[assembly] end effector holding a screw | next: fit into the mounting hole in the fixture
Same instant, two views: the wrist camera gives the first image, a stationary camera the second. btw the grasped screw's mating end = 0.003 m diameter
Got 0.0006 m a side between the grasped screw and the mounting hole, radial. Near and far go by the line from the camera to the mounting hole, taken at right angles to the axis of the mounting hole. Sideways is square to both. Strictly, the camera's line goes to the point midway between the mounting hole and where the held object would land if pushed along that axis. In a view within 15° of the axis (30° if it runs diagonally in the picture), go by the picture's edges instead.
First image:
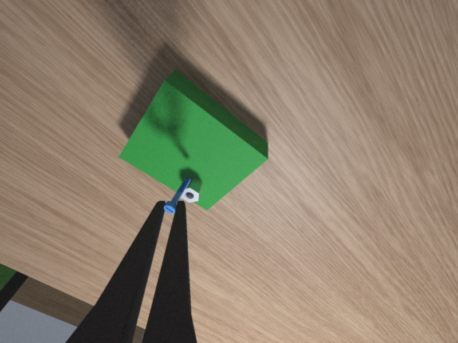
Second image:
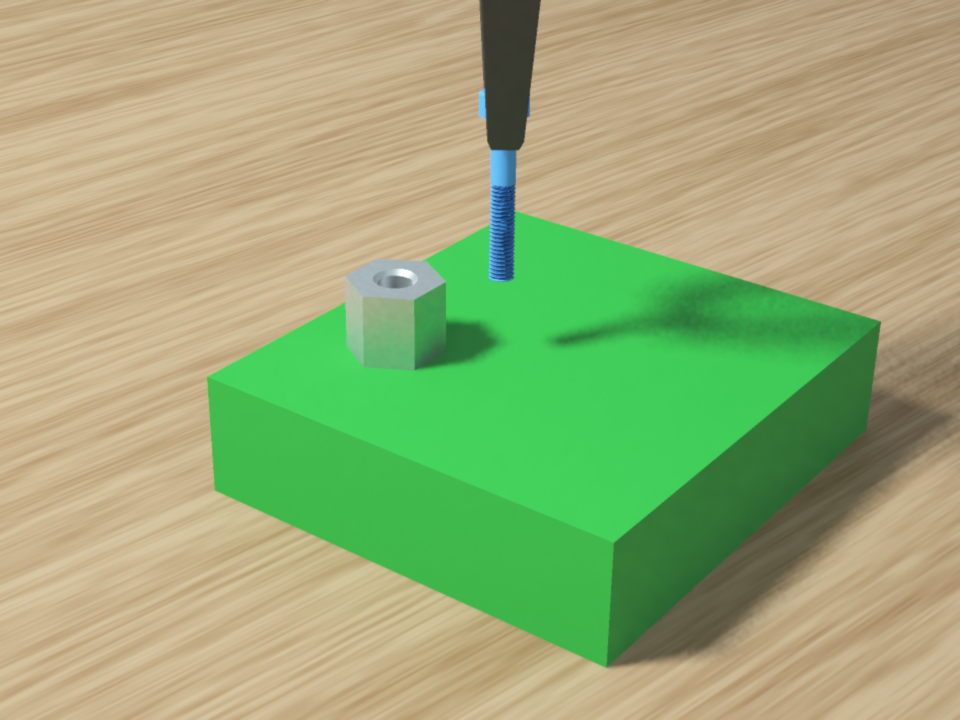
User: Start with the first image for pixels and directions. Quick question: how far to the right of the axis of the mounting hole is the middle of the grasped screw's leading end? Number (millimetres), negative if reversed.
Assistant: -3.7
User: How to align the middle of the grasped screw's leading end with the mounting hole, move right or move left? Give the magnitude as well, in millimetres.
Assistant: right, 3.7 mm
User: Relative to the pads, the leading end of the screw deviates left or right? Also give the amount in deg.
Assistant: right, 15°
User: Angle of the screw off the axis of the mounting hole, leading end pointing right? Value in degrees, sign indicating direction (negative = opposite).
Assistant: 8
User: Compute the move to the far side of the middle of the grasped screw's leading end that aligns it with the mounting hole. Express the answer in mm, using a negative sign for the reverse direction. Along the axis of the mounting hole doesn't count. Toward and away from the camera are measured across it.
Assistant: 11.7
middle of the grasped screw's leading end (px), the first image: [188, 179]
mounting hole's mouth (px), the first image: [189, 195]
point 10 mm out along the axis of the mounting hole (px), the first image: [184, 209]
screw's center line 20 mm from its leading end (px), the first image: [170, 206]
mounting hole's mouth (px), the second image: [395, 278]
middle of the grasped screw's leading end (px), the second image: [501, 278]
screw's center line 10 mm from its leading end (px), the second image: [502, 193]
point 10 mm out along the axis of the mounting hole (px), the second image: [394, 198]
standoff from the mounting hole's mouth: 0.3 mm
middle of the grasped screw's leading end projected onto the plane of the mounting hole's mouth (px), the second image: [501, 281]
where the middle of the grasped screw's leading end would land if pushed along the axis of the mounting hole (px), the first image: [188, 178]
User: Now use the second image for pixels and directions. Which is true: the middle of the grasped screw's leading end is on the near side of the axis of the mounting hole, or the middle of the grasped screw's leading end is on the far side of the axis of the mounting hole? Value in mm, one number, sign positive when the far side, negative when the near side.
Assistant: -0.4
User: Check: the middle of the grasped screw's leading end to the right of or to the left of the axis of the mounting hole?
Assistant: right
